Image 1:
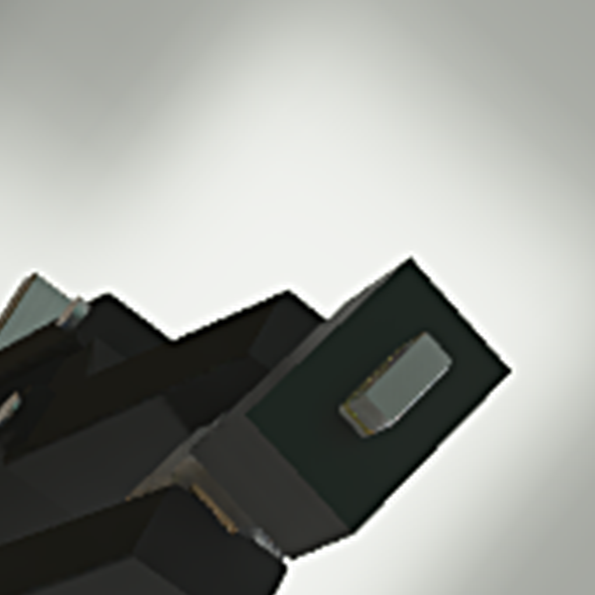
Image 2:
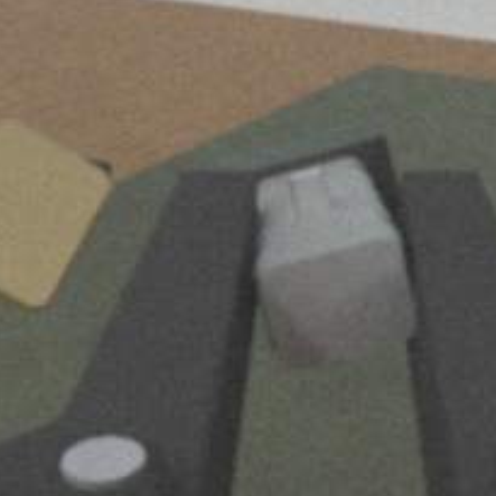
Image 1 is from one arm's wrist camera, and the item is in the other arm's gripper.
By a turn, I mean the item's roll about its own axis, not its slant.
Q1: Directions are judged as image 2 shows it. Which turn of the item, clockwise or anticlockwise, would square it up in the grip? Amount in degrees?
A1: 15° clockwise

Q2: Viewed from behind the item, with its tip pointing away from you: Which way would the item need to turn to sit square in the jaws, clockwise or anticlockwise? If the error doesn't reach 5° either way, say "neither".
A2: Clockwise

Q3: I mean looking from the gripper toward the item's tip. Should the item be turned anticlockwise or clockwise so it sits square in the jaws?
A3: Clockwise
